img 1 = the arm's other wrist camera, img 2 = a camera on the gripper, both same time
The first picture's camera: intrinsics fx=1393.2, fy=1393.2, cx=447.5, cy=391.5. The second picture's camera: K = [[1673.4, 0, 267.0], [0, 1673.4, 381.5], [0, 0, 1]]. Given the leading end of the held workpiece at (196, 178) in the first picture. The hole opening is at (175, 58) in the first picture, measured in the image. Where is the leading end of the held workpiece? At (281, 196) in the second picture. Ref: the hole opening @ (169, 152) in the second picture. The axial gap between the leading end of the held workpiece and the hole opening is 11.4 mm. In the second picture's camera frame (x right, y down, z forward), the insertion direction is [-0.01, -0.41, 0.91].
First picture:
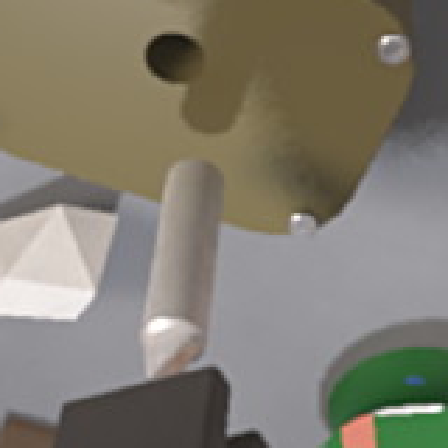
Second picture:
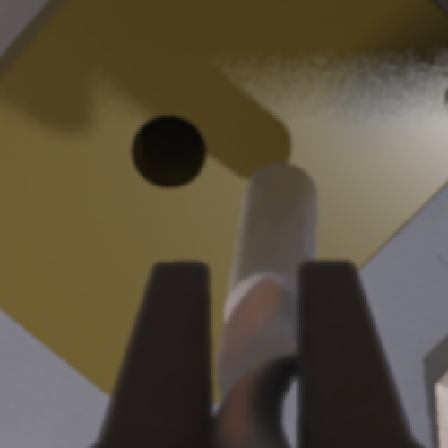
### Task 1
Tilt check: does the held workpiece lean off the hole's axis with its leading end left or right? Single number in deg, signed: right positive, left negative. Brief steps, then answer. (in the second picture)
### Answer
Leading end at (281, 196)
50 mm back along its center line: (262, 382)
If it were straight, that would be at (292, 385)
The difference has a component of 29.6 px left
At about 12.12 px/mm, that's 29.6 / 12.12 = 2.4 mm
Its tail end leans asin(2.4 / 50) = 3° that way, so its leading end points right
Answer: 3
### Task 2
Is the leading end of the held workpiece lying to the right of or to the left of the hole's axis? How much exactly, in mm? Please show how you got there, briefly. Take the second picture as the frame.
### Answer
Leading end at (281, 196), hole at (169, 152)
Gap along the axis ≈ 11.4 mm
Pushed straight in, it lands at (279, 165)
Its miss has a component of 111.0 px right
Scale that way ≈ 8.65 px/mm
Offset = 111.0 / 8.65 = 12.8 mm
Answer: Right, 12.8 mm
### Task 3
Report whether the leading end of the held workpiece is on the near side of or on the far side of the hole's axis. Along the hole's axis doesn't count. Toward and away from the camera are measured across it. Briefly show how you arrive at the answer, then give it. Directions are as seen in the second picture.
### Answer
The second picture: leading end at (281, 196), hole at (169, 152)
The first picture: leading end at (196, 178), hole at (175, 58)
Let g be the gap along the axis, d the offset away from the second picture's camera, and s the offset to the right in the second picture
s ≈ 12.8 mm
In the second picture it looks 2.8 mm out along the axis: 0.29 g + 0.95 d - 0.11 s = 2.8
In the first picture it looks 16.1 mm out along the axis: 0.56 g + 0.4 d + 0.73 s = 16.1
Solving: g = 11.4 mm, d = 1.0 mm
Answer: Far side
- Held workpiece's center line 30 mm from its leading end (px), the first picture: (177, 316)
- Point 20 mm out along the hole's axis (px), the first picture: (163, 144)
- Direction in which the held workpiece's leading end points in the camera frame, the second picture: [0.04, -0.41, 0.91]
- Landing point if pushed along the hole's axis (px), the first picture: (201, 130)
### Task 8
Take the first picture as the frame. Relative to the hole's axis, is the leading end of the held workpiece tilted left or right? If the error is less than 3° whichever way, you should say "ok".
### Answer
ok
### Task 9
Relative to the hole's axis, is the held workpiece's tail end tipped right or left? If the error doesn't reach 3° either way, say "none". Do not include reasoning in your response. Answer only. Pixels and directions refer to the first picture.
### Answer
none
